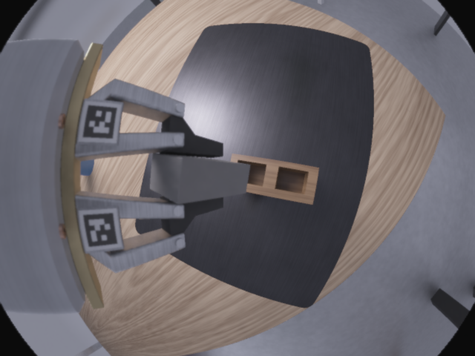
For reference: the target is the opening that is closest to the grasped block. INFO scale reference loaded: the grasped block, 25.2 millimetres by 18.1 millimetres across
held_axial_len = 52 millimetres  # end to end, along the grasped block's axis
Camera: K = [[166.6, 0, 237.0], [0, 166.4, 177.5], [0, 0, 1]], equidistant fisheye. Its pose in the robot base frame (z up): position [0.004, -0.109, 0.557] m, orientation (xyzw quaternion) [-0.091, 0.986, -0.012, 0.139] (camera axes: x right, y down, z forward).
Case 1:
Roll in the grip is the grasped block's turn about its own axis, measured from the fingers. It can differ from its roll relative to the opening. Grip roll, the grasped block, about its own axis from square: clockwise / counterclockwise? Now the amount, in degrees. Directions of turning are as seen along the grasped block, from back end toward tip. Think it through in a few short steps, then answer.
Across its tip, its midline runs from (230, 188) to (234, 162)
Square in the fingers, that would run from (232, 189) to (232, 162)
So it's rolled about 10° clockwise
Final answer: Clockwise, 10 deg
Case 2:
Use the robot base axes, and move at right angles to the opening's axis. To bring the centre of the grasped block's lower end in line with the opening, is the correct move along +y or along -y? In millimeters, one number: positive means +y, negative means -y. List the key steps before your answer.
Move right ≈ 3.2 mm, along [-0.98, -0.19, 0.00]
Move toward the bottom of the picture ≈ -5.2 mm, along [-0.19, 0.98, 0.00]
y: 3.2 × -0.19 + -5.2 × 0.98 = -5.7 mm
Final answer: -5.7
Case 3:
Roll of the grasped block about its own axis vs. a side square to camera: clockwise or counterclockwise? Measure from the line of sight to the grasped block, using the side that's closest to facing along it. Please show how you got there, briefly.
Across its tip, its midline runs from (230, 188) to (234, 162)
Square to the camera, that would run from (232, 189) to (232, 162)
So it's rolled about 10° clockwise
Final answer: Clockwise
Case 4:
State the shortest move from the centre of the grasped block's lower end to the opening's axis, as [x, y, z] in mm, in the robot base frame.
[-2.1, -5.7, 0.0]
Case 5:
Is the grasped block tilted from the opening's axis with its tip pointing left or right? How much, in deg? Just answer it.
Right, 18 deg
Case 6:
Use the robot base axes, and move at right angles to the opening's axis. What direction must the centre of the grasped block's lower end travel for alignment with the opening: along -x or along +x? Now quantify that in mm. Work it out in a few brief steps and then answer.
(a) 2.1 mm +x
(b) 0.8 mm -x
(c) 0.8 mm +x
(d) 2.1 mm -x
Move right ≈ 3.2 mm, along [-0.98, -0.19, 0.00]
Move toward the bottom of the picture ≈ -5.2 mm, along [-0.19, 0.98, 0.00]
x: 3.2 × -0.98 + -5.2 × -0.19 = -2.1 mm
Final answer: d
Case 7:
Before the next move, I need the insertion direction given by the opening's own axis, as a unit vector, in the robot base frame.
[0.00, 0.00, -1.00]
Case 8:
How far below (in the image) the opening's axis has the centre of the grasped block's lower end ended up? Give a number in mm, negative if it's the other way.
5.2
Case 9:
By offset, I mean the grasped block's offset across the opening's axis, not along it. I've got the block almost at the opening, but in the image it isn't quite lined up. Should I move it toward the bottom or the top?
top
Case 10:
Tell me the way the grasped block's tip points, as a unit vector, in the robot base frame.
[-0.29, -0.11, -0.95]
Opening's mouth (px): (250, 172)
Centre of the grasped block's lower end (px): (232, 175)
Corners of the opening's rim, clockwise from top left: (237, 159), (266, 164), (262, 186), (233, 181)
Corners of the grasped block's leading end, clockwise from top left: (219, 159), (250, 164), (246, 193), (216, 184)
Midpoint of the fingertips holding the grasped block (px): (216, 175)
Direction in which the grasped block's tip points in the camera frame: [0.55, -0.01, 0.83]
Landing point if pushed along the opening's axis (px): (246, 178)
